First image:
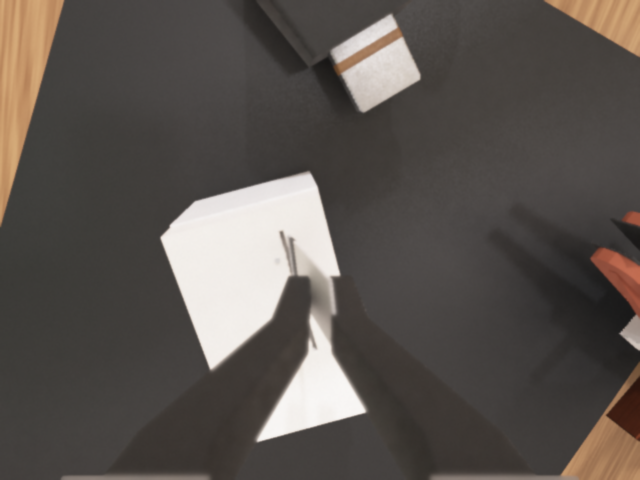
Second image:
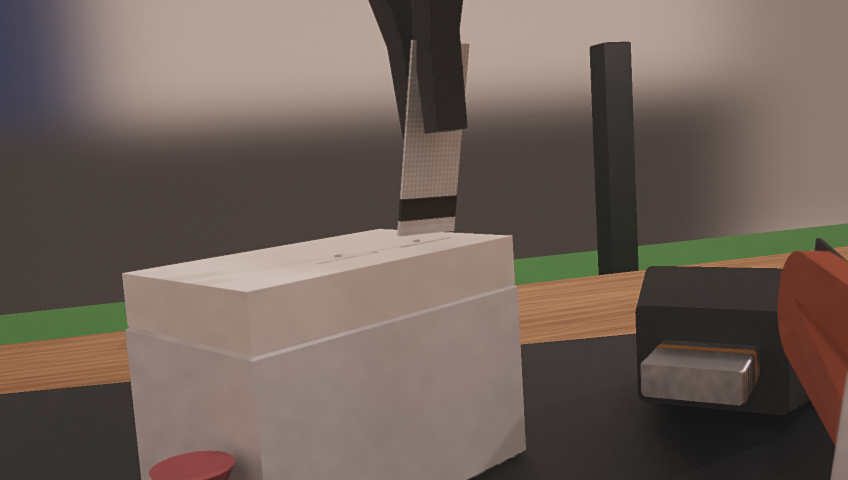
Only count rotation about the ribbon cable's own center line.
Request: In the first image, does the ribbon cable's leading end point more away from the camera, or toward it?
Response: Away

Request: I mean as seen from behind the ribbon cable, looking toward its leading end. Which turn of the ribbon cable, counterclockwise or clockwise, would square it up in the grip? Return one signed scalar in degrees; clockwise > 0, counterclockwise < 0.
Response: 7

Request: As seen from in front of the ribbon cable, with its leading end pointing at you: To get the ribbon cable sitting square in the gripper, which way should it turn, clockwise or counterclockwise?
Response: Counterclockwise
